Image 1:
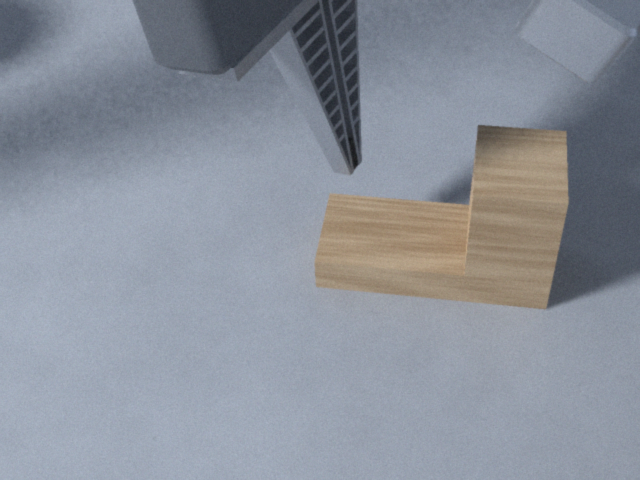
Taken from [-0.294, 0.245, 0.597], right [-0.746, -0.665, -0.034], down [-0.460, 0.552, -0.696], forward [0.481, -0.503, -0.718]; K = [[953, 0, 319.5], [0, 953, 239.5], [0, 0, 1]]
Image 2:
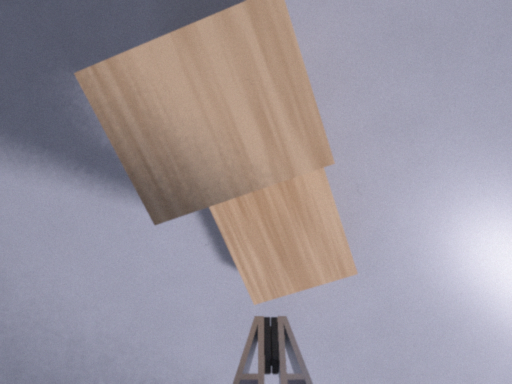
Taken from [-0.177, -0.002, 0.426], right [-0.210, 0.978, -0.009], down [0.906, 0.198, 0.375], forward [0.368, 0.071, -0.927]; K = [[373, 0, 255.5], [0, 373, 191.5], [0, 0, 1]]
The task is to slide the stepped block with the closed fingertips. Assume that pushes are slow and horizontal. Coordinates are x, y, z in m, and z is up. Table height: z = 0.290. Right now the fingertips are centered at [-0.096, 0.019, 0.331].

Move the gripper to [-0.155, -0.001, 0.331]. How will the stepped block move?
It slides along with almost no turn.

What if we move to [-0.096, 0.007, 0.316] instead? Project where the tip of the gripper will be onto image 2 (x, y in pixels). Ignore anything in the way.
[235, 287]

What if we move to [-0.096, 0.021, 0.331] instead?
[275, 324]

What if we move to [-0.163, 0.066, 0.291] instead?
[435, 126]

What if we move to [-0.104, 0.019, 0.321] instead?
[274, 285]

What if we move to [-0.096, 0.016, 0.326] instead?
[259, 311]

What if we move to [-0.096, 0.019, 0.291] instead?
[267, 257]

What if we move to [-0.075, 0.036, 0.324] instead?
[302, 363]
